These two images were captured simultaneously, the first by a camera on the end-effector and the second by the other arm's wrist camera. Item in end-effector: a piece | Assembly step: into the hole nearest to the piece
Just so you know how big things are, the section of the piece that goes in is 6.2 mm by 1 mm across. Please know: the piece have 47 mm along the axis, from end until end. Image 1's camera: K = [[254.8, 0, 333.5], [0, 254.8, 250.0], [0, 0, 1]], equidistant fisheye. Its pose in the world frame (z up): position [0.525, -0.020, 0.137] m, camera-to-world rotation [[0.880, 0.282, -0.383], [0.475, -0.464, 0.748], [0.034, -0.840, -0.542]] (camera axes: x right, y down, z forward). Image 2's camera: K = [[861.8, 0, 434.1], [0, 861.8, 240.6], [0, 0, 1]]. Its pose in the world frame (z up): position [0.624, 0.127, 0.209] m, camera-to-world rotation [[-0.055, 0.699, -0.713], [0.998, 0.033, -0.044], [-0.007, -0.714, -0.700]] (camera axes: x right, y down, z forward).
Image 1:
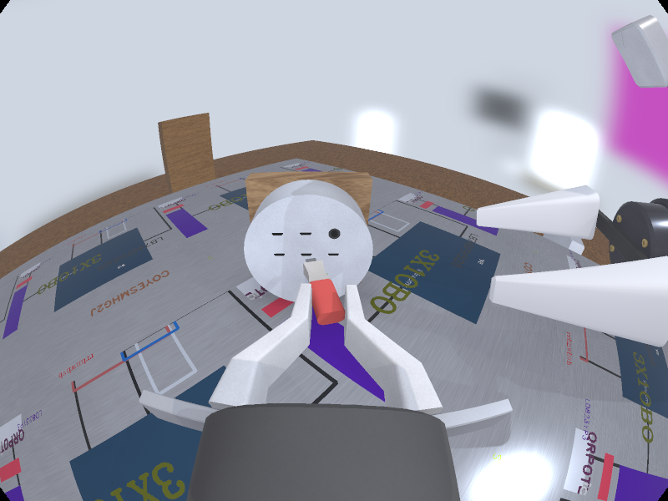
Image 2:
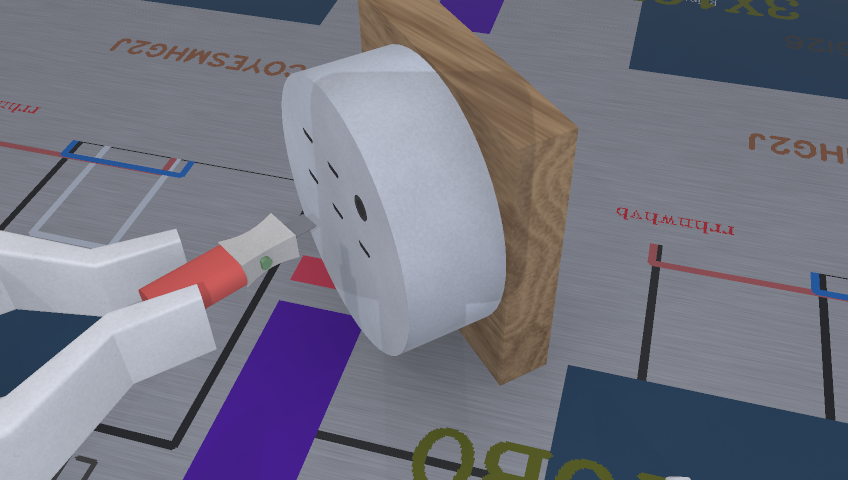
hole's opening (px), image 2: (337, 211)
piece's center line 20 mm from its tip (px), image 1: (318, 280)
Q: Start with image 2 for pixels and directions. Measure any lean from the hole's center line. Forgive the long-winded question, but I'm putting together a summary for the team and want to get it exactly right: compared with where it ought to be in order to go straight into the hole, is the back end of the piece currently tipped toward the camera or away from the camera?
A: Toward
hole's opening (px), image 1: (306, 254)
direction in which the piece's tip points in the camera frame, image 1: [-0.28, -0.54, 0.80]
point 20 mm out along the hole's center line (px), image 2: (269, 236)
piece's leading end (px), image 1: (310, 259)
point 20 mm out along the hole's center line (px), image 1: (305, 274)
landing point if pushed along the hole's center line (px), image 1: (310, 250)
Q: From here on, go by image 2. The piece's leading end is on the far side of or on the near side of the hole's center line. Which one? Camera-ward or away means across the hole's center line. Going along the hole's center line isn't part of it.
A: near side
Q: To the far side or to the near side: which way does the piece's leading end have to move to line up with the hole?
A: far side
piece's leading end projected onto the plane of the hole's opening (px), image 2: (341, 209)
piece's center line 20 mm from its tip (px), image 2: (246, 256)
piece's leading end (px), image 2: (310, 220)
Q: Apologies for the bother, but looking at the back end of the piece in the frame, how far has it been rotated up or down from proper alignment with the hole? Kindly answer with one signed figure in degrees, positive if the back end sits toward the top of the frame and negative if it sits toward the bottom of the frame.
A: -9°
